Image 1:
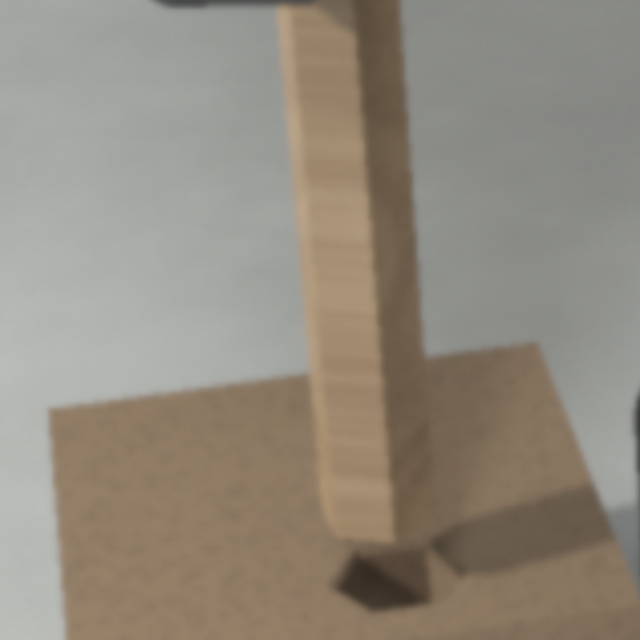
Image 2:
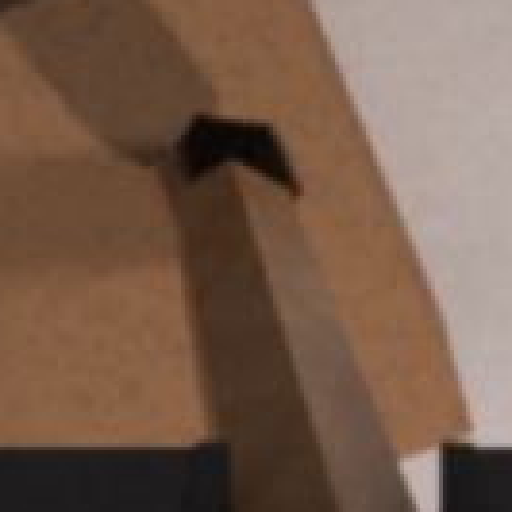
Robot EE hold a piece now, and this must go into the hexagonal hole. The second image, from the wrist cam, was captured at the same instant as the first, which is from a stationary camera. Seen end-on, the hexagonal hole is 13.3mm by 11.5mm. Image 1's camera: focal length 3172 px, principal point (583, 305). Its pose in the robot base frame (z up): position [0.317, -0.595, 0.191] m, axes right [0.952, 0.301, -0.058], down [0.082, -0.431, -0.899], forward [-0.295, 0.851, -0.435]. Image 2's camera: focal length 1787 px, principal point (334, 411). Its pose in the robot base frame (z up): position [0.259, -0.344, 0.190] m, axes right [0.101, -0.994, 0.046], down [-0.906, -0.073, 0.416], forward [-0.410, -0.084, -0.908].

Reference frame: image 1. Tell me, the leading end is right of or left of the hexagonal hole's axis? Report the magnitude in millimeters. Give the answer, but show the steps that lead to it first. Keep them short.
Leading end at (378, 514), hexagonal hole at (400, 575)
Gap along the axis ≈ 7.1 mm
Pushed straight in, it lands at (385, 577)
Its miss has a component of 16.1 px left
Scale that way ≈ 10.19 px/mm
Offset = 16.1 / 10.19 = 1.6 mm
Answer: left, 1.6 mm
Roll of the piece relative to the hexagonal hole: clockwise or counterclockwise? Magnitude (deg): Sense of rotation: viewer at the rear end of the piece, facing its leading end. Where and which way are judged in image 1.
clockwise, 22 deg
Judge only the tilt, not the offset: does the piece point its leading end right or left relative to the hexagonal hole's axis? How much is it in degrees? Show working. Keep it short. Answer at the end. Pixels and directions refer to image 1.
Leading end at (378, 514)
50 mm back along its center line: (341, 49)
If it were straight, that would be at (331, 30)
The difference has a component of 8.6 px right
At about 11.16 px/mm, that's 8.6 / 11.16 = 0.8 mm
Its rear end leans asin(0.8 / 50) = 1° that way, so its leading end points left
Answer: left, 1 deg
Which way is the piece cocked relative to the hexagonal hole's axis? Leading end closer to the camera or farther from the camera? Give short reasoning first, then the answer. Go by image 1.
Leading end at (378, 514)
50 mm back along its center line: (341, 49)
If it were straight, that would be at (331, 30)
The difference has a component of 18.5 px closer to the camera
At about 3.97 px/mm, that's 18.5 / 3.97 = 4.7 mm
Its rear end leans asin(4.7 / 50) = 5° that way, so its leading end points farther from the camera
Answer: farther
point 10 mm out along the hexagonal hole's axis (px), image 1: (392, 485)
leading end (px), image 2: (232, 222)
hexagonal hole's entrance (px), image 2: (226, 182)
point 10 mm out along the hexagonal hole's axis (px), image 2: (225, 216)
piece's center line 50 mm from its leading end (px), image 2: (293, 442)
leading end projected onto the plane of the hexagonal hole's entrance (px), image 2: (232, 197)
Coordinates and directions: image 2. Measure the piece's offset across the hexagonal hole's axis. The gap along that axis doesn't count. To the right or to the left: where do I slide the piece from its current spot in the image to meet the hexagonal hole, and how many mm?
To the left, 0.6 mm
